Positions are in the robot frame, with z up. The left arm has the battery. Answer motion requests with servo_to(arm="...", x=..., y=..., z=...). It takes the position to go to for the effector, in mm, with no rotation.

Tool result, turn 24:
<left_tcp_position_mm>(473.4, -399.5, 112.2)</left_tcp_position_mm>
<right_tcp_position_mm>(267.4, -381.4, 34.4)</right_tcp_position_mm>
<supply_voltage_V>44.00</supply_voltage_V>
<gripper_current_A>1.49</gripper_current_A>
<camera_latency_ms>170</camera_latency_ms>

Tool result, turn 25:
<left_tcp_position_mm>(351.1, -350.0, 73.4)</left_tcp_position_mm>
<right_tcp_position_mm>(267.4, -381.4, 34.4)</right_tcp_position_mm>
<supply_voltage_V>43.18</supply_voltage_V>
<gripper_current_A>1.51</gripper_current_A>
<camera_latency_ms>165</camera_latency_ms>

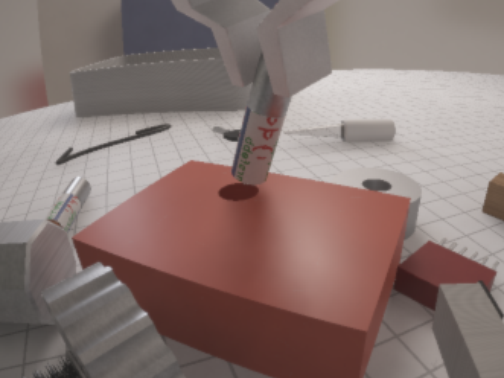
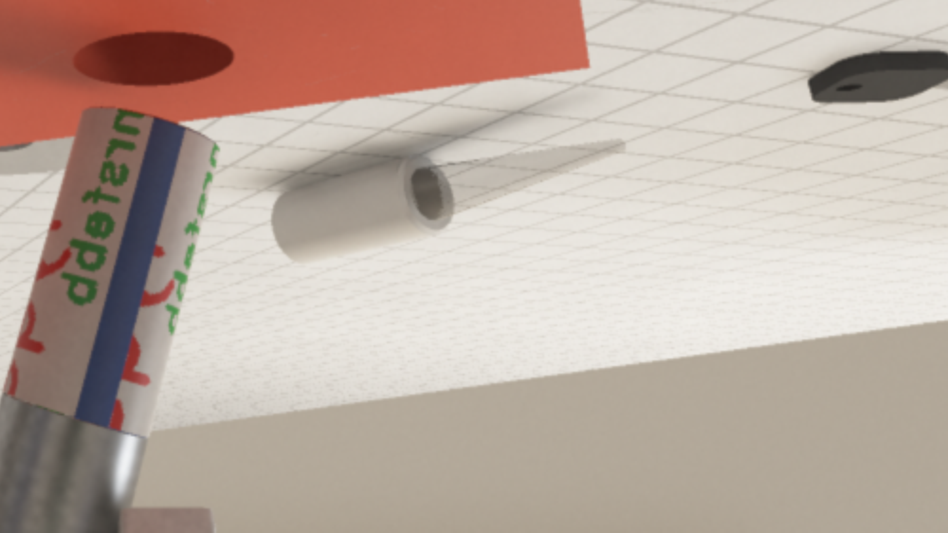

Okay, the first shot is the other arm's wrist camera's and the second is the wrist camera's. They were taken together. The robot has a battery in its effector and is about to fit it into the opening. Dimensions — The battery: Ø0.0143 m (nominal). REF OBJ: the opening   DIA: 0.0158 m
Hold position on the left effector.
servo_to(arm="left", x=351.1, y=-350.0, z=73.4)
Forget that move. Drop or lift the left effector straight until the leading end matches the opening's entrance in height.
servo_to(arm="left", x=351.1, y=-350.0, z=68.1)
